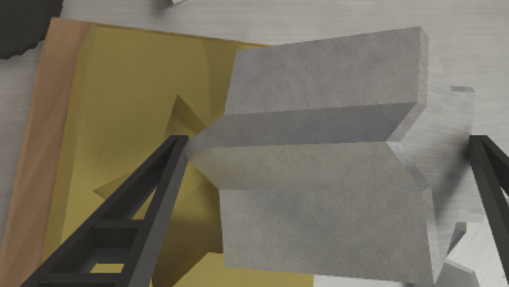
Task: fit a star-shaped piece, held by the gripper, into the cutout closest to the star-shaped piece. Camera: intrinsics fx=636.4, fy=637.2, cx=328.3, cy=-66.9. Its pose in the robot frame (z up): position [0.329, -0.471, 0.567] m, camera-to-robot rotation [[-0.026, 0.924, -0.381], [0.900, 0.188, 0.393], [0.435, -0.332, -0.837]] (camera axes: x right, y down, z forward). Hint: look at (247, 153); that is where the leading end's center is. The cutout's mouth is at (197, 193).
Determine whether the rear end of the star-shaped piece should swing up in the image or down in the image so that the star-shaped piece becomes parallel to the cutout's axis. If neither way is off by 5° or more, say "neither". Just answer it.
neither
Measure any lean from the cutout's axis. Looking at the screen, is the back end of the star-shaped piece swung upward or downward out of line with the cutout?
downward
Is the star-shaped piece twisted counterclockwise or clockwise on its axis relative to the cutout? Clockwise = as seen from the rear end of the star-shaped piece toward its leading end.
Counterclockwise
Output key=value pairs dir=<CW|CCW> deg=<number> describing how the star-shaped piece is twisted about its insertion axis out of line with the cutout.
dir=CCW deg=2
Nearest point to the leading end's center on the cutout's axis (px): (217, 194)
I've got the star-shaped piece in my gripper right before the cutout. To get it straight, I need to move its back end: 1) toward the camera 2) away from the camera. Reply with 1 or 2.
1
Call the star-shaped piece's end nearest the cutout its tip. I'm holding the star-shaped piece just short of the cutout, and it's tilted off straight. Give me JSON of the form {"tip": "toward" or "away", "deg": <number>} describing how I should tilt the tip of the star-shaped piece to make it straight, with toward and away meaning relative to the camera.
{"tip": "away", "deg": 32}
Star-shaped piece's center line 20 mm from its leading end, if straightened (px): (281, 149)
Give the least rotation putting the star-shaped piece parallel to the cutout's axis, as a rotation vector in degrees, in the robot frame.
[32, 1, 0]
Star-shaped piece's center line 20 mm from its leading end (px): (324, 151)
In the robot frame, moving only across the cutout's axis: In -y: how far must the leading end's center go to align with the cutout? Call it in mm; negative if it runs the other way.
6.0
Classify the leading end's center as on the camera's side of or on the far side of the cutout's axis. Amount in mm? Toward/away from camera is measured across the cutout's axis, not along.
6.7 mm to the far side
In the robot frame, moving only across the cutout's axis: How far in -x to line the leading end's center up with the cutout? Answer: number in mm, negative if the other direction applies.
-8.4
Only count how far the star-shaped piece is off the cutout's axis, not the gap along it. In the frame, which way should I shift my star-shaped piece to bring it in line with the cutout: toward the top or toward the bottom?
bottom
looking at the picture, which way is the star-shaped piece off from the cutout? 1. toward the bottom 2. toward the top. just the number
2
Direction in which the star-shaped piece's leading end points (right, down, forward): [-0.84, 0.19, 0.50]
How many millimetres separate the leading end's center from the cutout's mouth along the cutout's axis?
Can't tell exactly from nearly end-on: about 13 to 30 mm. A look from the side would help.
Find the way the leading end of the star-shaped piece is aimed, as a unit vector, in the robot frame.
[0.01, -0.53, -0.85]
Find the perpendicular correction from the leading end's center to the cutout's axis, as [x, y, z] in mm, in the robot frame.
[8.4, -6.0, 0.0]
